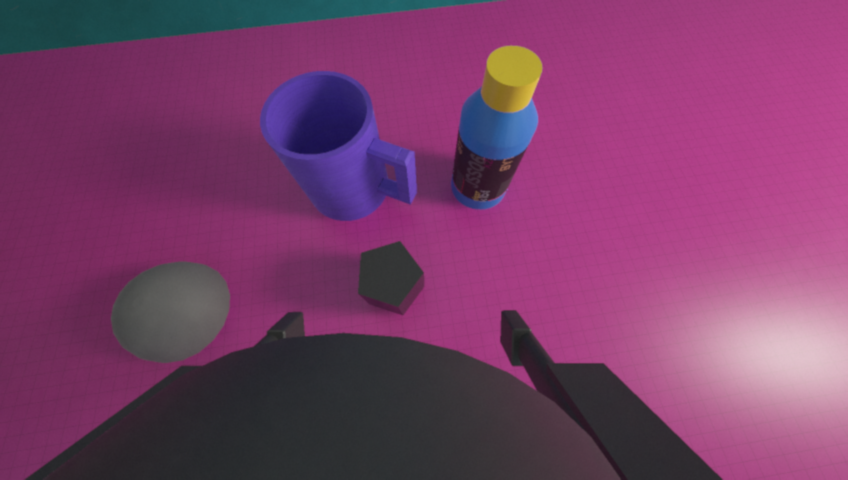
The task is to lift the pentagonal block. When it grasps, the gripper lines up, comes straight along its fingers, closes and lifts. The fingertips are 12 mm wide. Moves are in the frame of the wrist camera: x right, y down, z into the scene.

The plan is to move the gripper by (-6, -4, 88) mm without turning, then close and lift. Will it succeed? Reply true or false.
true

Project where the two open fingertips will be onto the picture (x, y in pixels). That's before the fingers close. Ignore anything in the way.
(344, 286) and (460, 285)

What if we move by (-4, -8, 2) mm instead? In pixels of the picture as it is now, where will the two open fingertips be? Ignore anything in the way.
(296, 307) and (489, 305)

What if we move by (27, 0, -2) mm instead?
(367, 329) and (566, 328)
